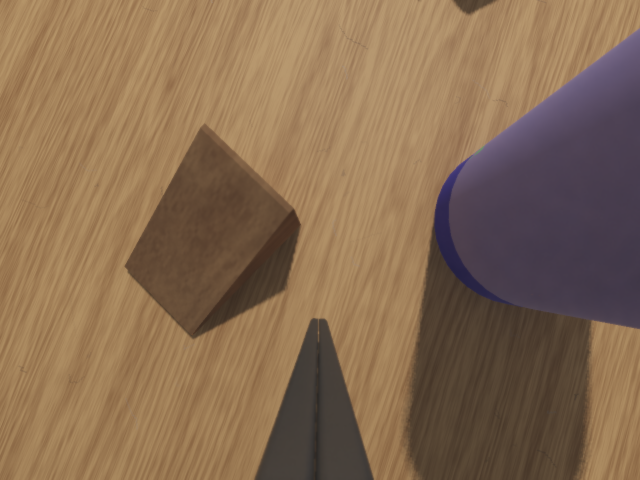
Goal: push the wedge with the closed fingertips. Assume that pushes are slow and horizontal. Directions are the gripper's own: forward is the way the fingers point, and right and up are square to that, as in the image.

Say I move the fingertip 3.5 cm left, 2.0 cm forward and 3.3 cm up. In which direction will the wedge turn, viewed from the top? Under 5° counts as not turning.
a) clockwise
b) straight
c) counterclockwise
c

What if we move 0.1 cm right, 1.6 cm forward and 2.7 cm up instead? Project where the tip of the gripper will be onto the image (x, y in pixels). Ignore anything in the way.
(322, 236)

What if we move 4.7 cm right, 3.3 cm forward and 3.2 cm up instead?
(434, 211)

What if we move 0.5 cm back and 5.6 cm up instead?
(322, 170)

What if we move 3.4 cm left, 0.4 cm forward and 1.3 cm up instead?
(223, 283)

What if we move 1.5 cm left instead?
(277, 321)
